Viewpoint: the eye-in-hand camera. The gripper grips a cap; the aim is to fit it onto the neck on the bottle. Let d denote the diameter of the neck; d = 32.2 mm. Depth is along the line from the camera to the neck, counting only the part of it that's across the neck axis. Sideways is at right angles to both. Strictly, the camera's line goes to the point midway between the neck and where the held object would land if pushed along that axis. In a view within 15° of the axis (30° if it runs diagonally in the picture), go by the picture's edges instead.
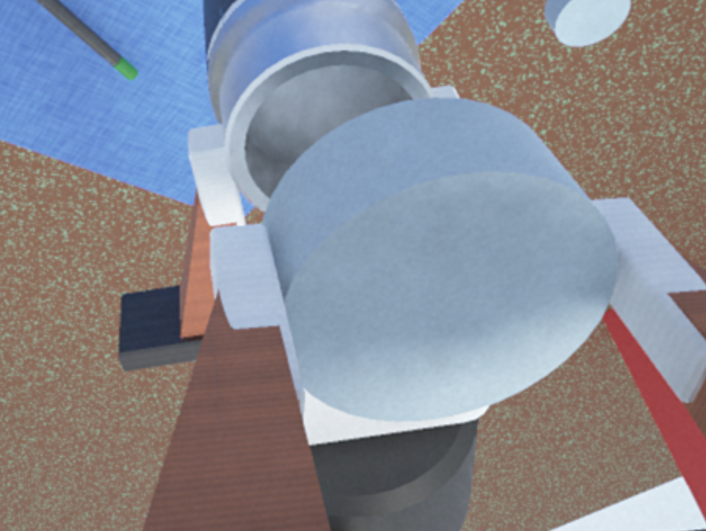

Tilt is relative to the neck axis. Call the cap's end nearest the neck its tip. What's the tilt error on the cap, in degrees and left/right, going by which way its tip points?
3.0° left
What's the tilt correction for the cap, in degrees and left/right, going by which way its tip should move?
3.0° right
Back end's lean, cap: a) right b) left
a
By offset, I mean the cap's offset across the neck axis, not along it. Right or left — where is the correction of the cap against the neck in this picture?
Left
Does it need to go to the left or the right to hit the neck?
left
